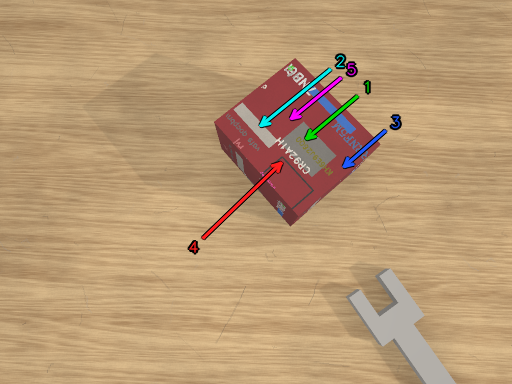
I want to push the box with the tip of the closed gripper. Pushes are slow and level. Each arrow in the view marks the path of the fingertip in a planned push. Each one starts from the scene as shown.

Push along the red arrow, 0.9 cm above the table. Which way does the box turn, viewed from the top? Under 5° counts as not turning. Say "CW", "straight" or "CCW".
straight

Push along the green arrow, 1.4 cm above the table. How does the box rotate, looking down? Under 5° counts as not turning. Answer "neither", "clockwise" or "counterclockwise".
neither
